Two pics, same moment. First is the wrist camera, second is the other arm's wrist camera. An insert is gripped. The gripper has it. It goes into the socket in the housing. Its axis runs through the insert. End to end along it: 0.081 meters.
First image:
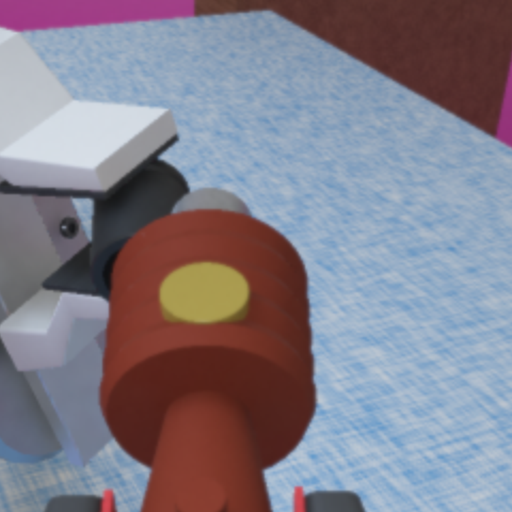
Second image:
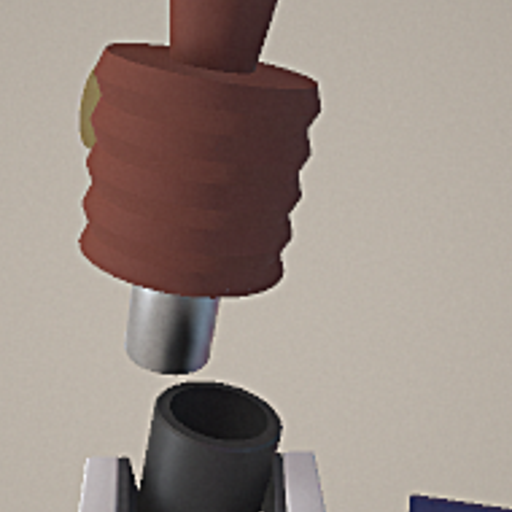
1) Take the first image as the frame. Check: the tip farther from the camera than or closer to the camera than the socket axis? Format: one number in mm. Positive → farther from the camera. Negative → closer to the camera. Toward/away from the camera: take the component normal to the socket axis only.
-12

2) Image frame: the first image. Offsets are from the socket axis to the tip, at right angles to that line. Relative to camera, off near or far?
Near

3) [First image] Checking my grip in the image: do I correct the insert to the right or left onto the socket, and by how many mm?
Left, 12 mm

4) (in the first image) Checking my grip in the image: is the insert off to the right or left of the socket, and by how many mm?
Right, 12 mm

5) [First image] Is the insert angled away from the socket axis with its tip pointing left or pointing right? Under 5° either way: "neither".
neither

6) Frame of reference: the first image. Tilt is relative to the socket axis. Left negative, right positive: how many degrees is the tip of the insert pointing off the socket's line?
4°
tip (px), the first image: x=211, y=220
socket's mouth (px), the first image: x=143, y=275
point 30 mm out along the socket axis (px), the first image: x=145, y=402
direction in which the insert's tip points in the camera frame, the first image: [-0.02, -0.76, 0.64]
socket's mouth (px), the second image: x=219, y=412
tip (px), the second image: x=166, y=353
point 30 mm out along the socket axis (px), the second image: x=265, y=206
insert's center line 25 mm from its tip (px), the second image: x=190, y=202
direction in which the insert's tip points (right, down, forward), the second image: [-0.16, 0.88, 0.44]
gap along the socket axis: 1 mm
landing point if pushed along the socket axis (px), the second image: x=166, y=356
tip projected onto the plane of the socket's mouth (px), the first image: x=211, y=218

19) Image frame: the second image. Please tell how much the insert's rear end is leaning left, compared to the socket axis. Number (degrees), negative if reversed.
1
